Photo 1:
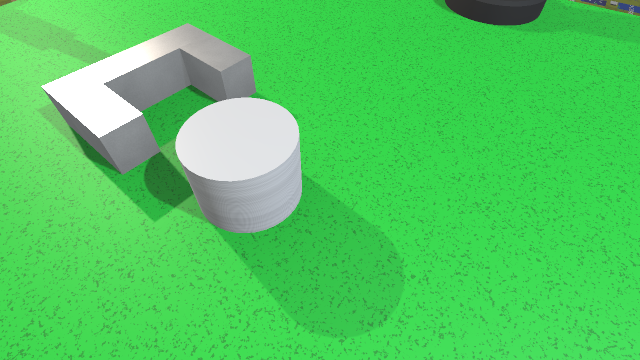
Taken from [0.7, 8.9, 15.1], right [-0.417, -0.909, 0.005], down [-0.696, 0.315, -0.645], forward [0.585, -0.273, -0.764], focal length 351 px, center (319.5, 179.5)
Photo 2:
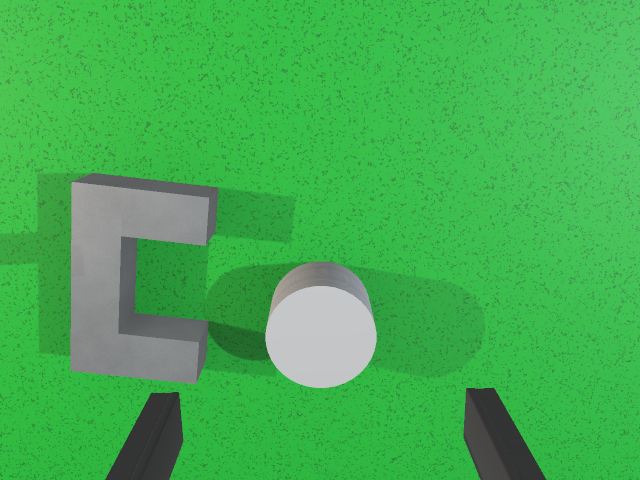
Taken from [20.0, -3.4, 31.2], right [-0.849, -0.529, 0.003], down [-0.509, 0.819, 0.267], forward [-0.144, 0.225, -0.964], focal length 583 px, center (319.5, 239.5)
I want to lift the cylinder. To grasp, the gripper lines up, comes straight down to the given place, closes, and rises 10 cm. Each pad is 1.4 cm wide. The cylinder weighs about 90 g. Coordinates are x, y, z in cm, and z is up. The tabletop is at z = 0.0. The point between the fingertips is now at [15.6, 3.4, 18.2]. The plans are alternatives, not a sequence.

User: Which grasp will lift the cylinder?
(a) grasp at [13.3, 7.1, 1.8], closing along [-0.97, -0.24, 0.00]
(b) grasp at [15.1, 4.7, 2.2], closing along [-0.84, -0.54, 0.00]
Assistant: (a)

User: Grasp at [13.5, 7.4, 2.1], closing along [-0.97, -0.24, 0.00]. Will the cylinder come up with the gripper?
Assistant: Yes

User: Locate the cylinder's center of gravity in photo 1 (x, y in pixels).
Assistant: [245, 164]

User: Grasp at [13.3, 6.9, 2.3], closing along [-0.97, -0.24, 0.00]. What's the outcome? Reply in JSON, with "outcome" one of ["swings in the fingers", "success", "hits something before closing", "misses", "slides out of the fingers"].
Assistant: {"outcome": "success"}

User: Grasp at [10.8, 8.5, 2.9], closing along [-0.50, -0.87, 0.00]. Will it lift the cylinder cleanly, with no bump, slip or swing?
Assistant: No.

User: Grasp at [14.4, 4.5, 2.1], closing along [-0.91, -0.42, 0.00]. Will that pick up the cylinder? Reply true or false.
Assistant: false

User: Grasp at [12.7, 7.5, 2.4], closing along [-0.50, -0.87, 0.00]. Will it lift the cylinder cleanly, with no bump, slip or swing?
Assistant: Yes.
